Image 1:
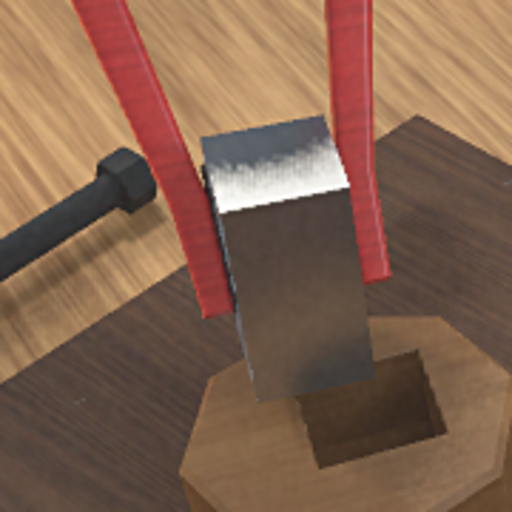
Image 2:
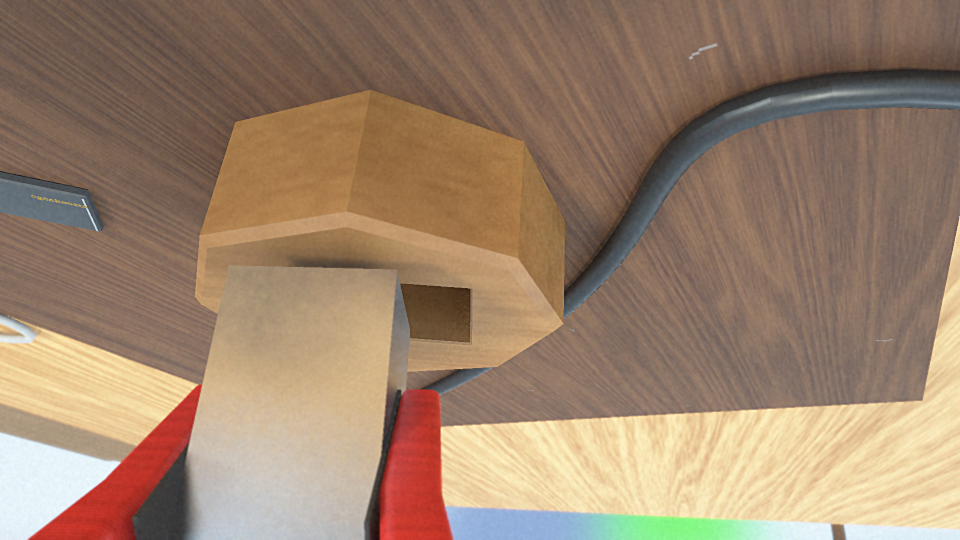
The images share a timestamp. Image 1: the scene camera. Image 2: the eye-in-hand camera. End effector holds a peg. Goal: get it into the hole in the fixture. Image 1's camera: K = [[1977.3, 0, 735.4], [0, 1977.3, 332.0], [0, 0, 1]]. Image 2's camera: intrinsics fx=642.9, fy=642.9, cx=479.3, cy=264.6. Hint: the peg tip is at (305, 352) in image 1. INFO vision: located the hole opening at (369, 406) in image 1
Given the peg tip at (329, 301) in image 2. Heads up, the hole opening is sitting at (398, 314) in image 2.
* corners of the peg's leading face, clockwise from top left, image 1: (237, 327), (351, 303), (376, 377), (257, 404)
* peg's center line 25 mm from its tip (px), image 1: (293, 277)
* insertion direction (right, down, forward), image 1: [0.03, 0.73, 0.69]
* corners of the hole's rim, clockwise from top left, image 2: (312, 277), (470, 289), (469, 344), (340, 334)
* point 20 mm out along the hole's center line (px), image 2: (386, 402)
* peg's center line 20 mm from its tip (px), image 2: (315, 402)
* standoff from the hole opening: 6.0 mm
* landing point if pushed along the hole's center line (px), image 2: (334, 273)
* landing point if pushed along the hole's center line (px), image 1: (310, 369)

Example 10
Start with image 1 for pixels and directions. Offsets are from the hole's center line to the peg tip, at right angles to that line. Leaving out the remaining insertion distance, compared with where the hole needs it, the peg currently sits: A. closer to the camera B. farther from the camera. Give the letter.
B

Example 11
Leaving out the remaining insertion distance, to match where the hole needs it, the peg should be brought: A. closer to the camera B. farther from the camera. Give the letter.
A

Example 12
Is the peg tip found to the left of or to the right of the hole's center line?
left

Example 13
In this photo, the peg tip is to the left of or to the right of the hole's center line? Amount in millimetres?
12.0 mm left

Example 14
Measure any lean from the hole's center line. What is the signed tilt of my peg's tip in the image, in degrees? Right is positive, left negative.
-3°

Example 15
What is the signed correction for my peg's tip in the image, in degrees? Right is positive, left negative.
3°

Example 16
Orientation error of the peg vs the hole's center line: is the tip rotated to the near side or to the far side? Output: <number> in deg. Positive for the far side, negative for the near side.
0

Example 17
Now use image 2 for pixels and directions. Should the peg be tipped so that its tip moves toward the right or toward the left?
Its tip should move toward the right.

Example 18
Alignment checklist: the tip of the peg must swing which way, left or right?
right

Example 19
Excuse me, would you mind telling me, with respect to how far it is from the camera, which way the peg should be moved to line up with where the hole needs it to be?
Farther from the camera
